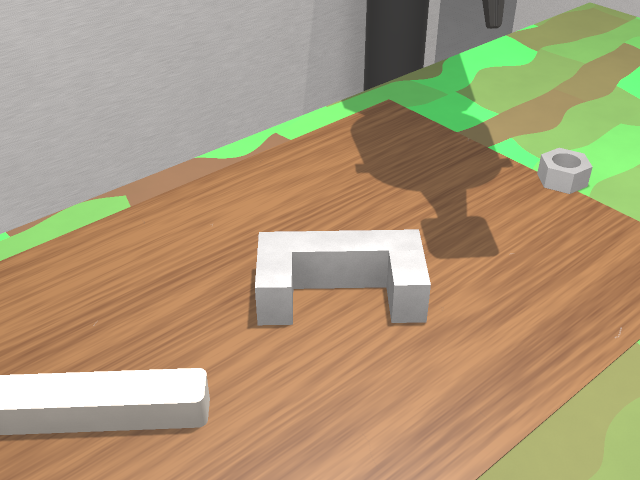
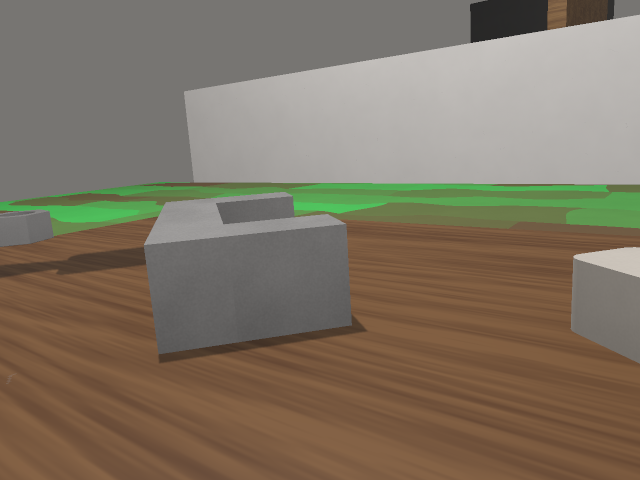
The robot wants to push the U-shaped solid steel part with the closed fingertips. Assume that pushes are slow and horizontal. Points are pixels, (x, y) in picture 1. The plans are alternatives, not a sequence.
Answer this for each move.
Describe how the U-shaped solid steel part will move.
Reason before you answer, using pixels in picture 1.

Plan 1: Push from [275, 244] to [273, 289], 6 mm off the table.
Center of mass: [340, 270]
Looking along the push, its line passes 48 mm right of the center of mass.
Pushing on the right turns it counterclockwise.
Answer: It slides, and turns counterclockwise by about 25° (seen from above).

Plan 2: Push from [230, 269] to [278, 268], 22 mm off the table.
Center of mass: [340, 270]
Looking along the push, its line passes 3 mm right of the center of mass.
That leaves almost no lever to turn it.
Answer: It slides along with almost no turn.

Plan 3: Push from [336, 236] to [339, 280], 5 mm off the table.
Center of mass: [340, 270]
The line of the push goes through the center of mass.
That leaves almost no lever to turn it.
Answer: It slides along with almost no turn.

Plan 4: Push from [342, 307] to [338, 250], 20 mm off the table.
Center of mass: [340, 270]
The line of the push goes through the center of mass.
That leaves almost no lever to turn it.
Answer: It slides along with almost no turn.

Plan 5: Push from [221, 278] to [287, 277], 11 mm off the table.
Center of mass: [340, 270]
The line of the push goes through the center of mass.
That leaves almost no lever to turn it.
Answer: It slides along with almost no turn.
